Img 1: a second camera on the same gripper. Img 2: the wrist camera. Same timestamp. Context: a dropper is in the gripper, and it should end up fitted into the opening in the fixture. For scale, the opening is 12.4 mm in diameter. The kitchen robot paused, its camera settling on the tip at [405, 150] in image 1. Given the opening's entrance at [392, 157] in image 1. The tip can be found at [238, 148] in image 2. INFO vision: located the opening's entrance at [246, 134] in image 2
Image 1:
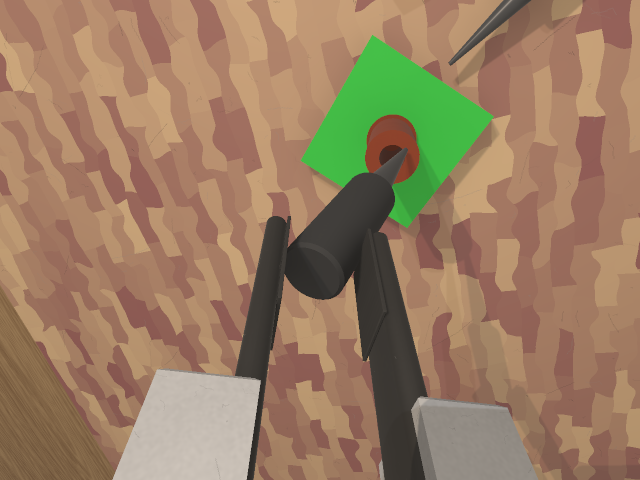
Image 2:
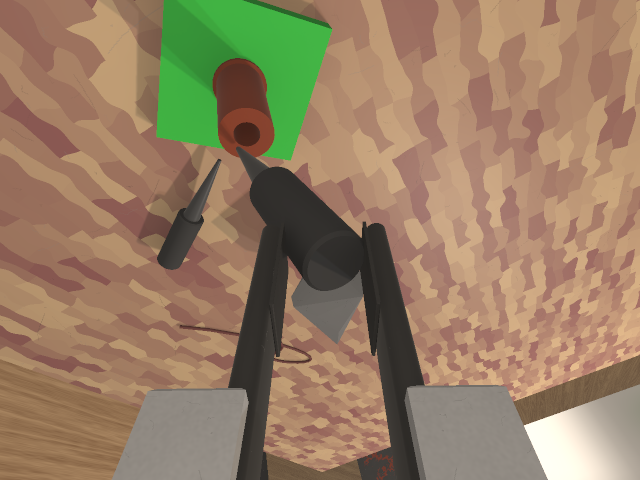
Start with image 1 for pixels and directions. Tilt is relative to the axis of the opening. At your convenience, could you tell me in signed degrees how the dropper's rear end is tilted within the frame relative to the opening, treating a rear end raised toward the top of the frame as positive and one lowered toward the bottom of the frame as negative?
-9.1°
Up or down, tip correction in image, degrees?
Down 9.1°
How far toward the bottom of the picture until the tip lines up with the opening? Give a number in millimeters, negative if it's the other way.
4.3
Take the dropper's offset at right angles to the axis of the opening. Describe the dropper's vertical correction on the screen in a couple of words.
Move it down
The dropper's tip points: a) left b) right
b
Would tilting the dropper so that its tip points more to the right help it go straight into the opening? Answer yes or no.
no
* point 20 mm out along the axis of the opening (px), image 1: [392, 166]
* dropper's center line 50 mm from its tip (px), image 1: [372, 193]
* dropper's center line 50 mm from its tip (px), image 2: [272, 188]
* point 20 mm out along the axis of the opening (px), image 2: [250, 158]
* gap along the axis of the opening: 2.5 mm
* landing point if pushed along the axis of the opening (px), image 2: [237, 145]
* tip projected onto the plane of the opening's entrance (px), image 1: [405, 149]
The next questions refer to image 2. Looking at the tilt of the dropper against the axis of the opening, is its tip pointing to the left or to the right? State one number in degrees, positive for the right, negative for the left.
-12.8
